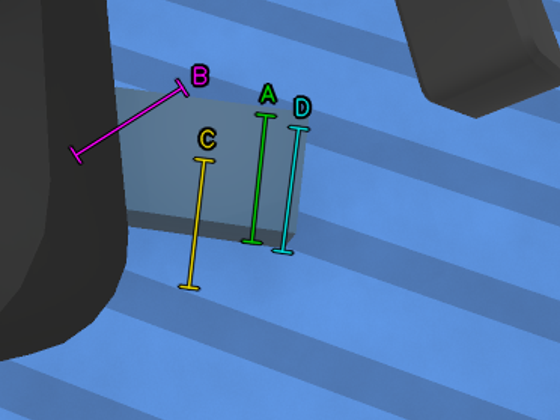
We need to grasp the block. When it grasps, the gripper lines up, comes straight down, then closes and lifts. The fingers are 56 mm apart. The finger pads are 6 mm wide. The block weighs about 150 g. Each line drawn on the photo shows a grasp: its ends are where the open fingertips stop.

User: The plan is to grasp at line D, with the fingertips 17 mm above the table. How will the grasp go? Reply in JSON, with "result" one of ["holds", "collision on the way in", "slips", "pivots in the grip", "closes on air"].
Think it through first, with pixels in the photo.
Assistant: Open fingertips: (282, 251) and (298, 128)
Way in: clear.
The fingers overlap it by 29 mm from their tips.
Width at the pads: 46 mm
Once gripped, the pads press on it head-on.
Weight: about 150 g
Center of mass: (206, 174), 37 mm horizontally from the middle of where it's gripped
The pads can hold that.
Answer: {"result": "holds"}
